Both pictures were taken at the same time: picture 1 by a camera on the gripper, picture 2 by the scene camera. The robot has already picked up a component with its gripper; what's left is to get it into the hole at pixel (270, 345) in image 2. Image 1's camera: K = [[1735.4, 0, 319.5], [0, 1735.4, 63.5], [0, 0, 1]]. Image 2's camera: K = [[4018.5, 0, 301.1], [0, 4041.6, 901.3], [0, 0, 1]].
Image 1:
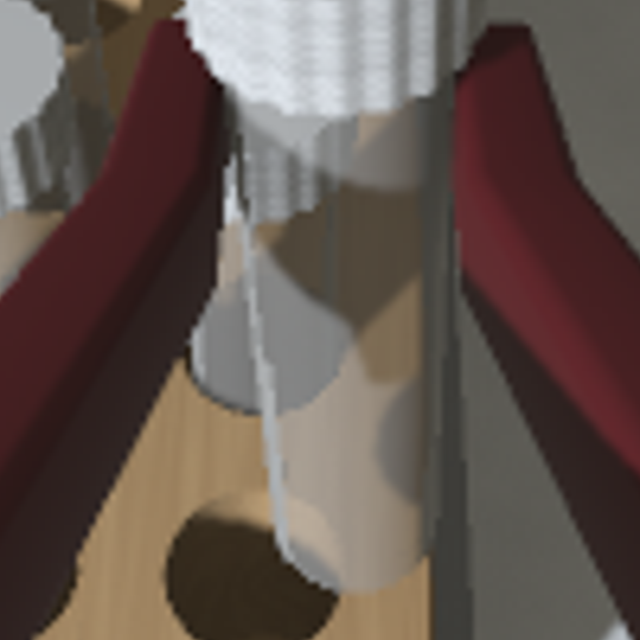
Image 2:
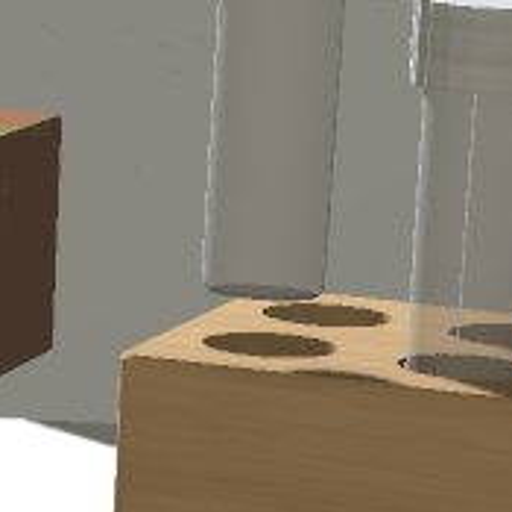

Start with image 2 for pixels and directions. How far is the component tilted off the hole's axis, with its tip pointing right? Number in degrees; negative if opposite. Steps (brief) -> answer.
Tip at (262, 292)
30 mm back along its center line: (275, 99)
If it were straight, that would be at (273, 99)
The difference has a component of 2.2 px right
At about 6.41 px/mm, that's 2.2 / 6.41 = 0.3 mm
Its back end leans asin(0.3 / 30) = 1° that way, so its tip points left
Answer: -1
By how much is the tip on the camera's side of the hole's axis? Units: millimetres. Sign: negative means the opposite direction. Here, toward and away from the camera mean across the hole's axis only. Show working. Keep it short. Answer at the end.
Image 2: tip at (262, 292), hole at (270, 345)
Image 1: tip at (355, 519), hole at (254, 571)
Let g be the gap along the axis, d the offset away from image 2's camera, and s the offset to the right in image 2
s ≈ -1.8 mm
In image 2 it looks 8.1 mm out along the axis: 0.98 g + 0.18 d = 8.1
In image 1 it looks 12.4 mm across the axis (right is positive): -0.98 d - 0.19 s = 12.4
Solving: g = 10.5 mm, d = -12.3 mm
Answer: 12.3
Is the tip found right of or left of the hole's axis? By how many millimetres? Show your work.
Tip at (262, 292), hole at (270, 345)
Gap along the axis ≈ 10.4 mm
Pushed straight in, it lands at (258, 358)
Its miss has a component of 11.2 px left
Scale that way ≈ 6.23 px/mm
Offset = 11.2 / 6.23 = 1.8 mm
Answer: left, 1.8 mm
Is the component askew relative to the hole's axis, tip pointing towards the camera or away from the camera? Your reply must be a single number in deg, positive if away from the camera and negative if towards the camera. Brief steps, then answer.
If it were straight, the component would be seen about 81° from end-on
It's seen about 82° from end-on
Its back end leans 82 - 81 = 1° away from the camera, so its tip points towards the camera
Answer: -1
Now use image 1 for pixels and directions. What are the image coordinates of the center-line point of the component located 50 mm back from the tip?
(346, 282)
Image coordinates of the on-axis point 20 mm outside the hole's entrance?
(249, 494)
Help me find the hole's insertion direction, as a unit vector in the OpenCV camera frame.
[0.00, 0.66, 0.75]
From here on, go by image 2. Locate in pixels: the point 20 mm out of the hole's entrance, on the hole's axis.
(277, 220)
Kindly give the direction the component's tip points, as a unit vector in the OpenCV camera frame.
[-0.07, 0.96, 0.28]
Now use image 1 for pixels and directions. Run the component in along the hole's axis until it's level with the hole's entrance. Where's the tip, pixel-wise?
(353, 558)
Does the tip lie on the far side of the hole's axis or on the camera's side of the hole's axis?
far side
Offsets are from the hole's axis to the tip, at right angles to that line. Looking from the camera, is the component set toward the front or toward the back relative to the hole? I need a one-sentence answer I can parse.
It is set toward the back.
